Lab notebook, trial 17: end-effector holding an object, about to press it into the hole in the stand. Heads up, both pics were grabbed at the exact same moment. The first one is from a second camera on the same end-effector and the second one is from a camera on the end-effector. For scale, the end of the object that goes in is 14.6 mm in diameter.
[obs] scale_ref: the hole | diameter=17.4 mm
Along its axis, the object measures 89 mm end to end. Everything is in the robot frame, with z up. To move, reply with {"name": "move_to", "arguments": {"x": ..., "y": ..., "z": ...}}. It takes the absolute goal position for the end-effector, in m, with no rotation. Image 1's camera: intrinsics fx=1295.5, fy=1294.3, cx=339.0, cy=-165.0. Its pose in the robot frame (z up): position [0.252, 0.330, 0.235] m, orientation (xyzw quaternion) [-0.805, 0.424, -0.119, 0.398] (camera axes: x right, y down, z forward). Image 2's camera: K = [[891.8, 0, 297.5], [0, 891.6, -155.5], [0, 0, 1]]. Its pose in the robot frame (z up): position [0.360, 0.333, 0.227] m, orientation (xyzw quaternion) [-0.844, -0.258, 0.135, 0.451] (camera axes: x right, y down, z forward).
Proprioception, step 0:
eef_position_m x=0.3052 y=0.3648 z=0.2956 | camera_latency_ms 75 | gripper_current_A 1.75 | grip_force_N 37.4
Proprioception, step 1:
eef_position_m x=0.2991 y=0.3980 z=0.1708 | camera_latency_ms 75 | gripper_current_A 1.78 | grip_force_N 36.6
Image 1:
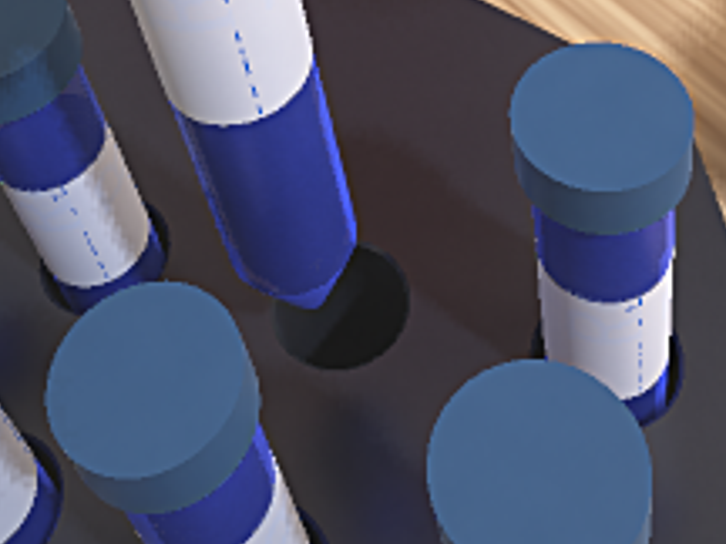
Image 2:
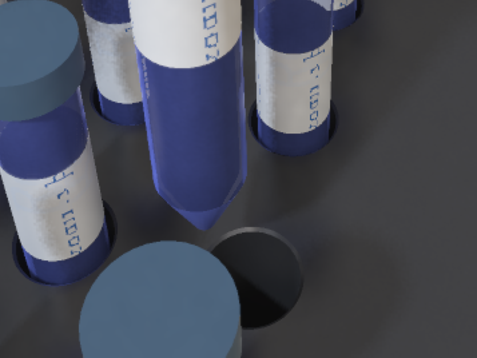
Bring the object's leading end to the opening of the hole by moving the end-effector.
{"name": "move_to", "arguments": {"x": 0.3055, "y": 0.4013, "z": 0.1558}}
